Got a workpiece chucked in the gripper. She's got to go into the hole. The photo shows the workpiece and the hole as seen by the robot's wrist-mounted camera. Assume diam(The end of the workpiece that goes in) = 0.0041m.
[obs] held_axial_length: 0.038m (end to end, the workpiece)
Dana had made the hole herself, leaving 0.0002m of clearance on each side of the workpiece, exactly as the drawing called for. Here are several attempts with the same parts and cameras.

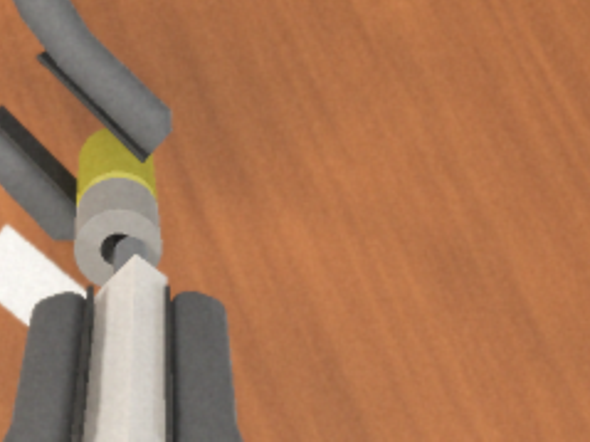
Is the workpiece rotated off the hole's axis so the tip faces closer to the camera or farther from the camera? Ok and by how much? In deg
3.2° closer

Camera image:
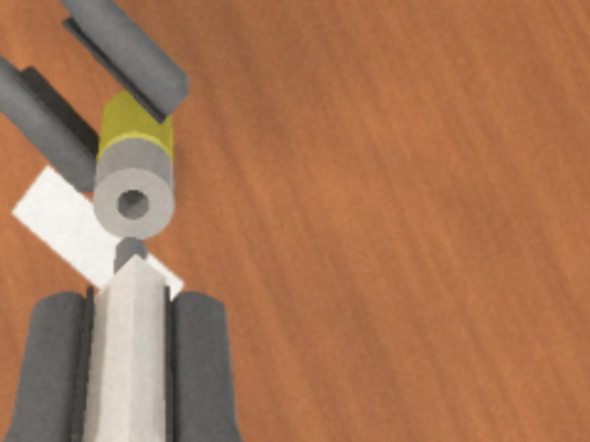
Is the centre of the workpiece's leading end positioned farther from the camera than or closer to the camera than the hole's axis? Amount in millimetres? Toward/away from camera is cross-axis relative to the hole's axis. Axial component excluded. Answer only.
0.0 mm
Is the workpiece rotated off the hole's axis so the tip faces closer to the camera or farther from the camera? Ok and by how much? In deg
0.0°

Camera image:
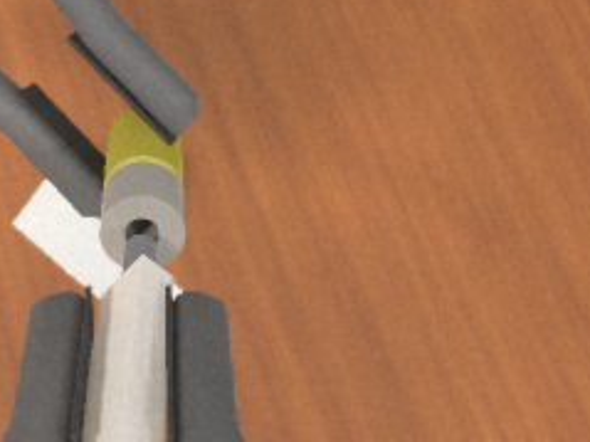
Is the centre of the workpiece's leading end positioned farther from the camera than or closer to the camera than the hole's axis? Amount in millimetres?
0.2 mm farther
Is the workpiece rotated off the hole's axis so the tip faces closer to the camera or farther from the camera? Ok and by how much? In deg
2.8° closer

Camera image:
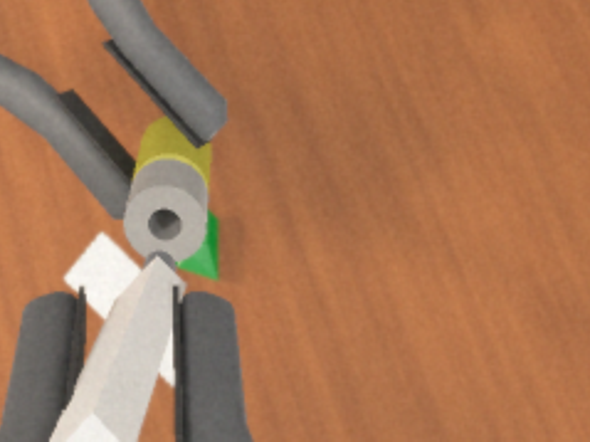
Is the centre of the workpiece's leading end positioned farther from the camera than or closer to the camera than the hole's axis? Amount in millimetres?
1.4 mm farther
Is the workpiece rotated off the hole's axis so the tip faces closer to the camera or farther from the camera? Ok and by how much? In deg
5.7° farther

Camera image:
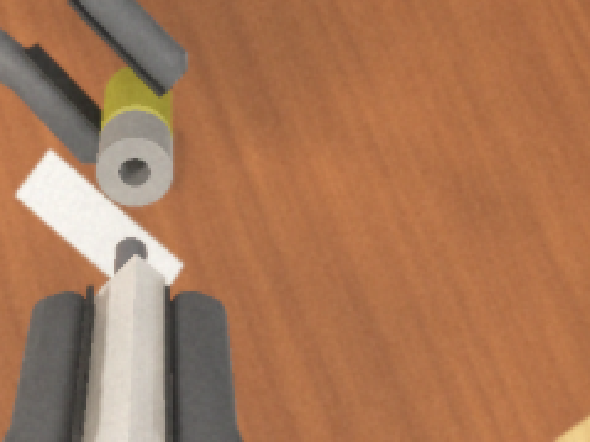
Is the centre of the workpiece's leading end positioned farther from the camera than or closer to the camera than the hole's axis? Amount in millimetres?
0.0 mm
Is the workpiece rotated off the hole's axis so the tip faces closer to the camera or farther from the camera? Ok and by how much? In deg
0.4° farther

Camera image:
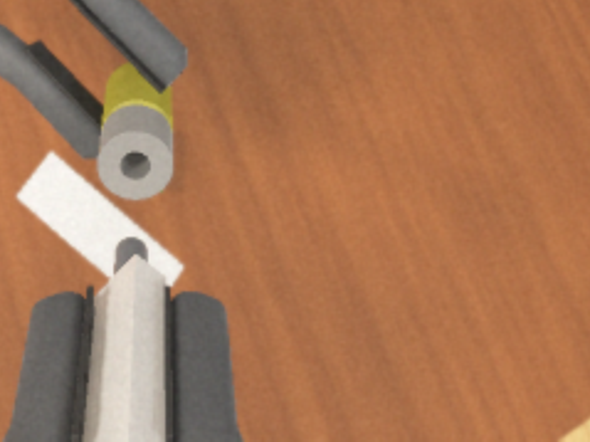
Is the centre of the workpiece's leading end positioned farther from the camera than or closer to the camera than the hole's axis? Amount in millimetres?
0.0 mm
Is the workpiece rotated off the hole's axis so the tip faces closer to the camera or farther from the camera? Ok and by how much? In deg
0.0°

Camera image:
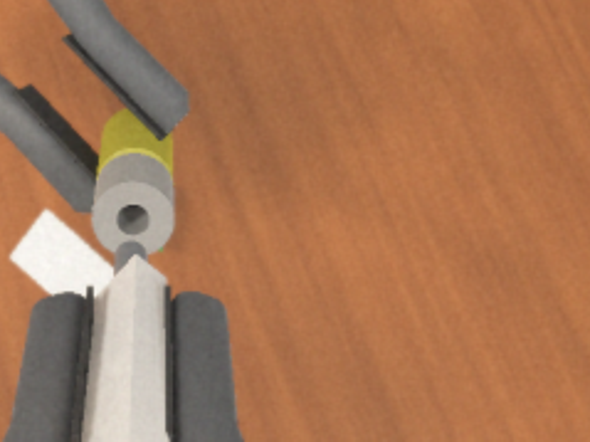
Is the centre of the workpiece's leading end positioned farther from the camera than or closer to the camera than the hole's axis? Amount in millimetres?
0.1 mm farther
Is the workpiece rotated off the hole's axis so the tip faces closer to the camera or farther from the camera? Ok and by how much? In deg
0.4° farther

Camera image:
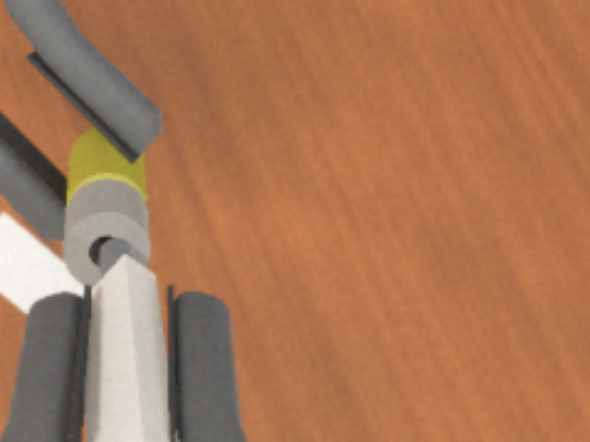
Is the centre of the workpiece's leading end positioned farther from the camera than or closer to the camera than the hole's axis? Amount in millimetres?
0.2 mm closer
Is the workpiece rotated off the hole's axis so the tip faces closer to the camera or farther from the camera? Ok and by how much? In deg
1.5° closer
